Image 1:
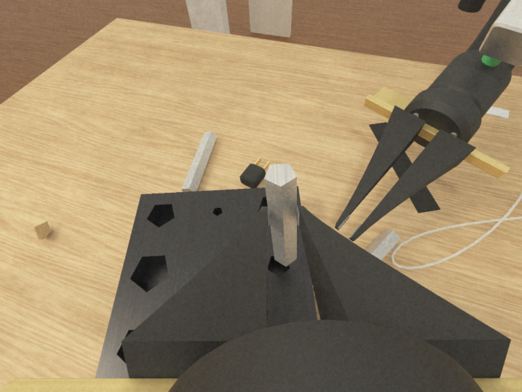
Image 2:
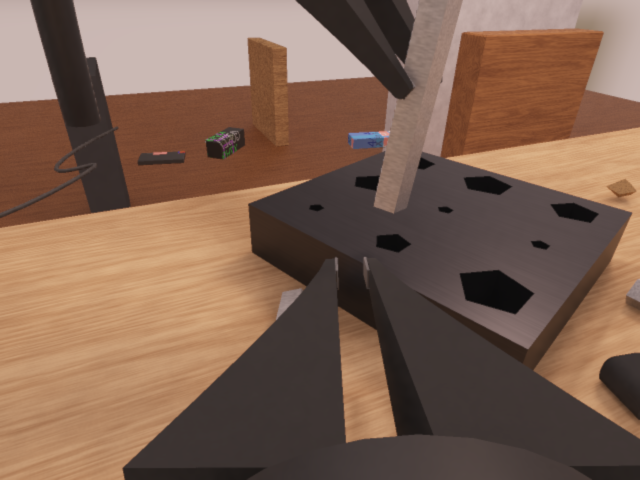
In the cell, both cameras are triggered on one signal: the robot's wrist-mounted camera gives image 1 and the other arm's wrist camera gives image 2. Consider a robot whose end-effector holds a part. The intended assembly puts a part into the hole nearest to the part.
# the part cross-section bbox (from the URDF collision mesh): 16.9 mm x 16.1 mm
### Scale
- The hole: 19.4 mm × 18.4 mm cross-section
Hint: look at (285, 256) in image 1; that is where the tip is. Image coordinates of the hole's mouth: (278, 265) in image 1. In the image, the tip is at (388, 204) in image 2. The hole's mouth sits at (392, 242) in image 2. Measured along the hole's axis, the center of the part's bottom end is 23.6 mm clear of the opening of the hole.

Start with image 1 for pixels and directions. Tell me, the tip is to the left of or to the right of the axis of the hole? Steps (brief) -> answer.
Tip at (285, 256), hole at (278, 265)
Gap along the axis ≈ 23.6 mm
Pushed straight in, it lands at (284, 266)
Its miss has a component of 6.1 px to the right
Scale that way ≈ 1.18 px/mm
Offset = 6.1 / 1.18 = 5.2 mm
So: right

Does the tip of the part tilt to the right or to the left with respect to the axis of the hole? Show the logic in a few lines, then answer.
Tip at (285, 256)
50 mm back along its center line: (283, 219)
If it were straight, that would be at (288, 225)
The difference has a component of 5.7 px to the left
At about 1.59 px/mm, that's 5.7 / 1.59 = 3.6 mm
Its tail end leans asin(3.6 / 50) = 4° that way, so its tip points to the right
So: right

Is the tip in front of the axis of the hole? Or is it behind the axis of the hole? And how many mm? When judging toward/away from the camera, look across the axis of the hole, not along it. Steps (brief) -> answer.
Image 1: tip at (285, 256), hole at (278, 265)
Image 2: tip at (388, 204), hole at (392, 242)
Let g be the gap along the axis, d the offset away from image 1's camera, and s the offset to the right in image 1
s ≈ 5.2 mm
In image 1 it looks 7.2 mm out along the axis: 0.34 g + 0.94 d - 0.03 s = 7.2
In image 2 it looks 18.5 mm out along the axis: 0.86 g - 0.34 d - 0.39 s = 18.5
Solving: g = 23.6 mm, d = -0.7 mm
So: in front, 0.7 mm

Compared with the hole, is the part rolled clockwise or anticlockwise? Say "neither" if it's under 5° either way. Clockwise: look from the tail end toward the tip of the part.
neither

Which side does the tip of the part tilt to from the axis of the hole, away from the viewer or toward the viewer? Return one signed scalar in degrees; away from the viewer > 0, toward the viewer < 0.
-5
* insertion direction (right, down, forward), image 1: [0.04, 0.56, 0.83]
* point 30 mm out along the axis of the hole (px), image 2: (398, 190)
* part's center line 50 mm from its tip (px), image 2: (413, 102)
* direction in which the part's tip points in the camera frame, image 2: [-0.12, 0.83, 0.54]
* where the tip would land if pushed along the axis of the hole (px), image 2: (384, 244)

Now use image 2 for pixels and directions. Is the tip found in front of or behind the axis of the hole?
in front

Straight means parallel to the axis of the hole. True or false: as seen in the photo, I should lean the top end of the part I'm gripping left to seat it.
True

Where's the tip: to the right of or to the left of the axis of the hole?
left

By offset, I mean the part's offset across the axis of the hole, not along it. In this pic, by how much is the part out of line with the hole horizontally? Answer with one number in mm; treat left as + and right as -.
+3.9 mm
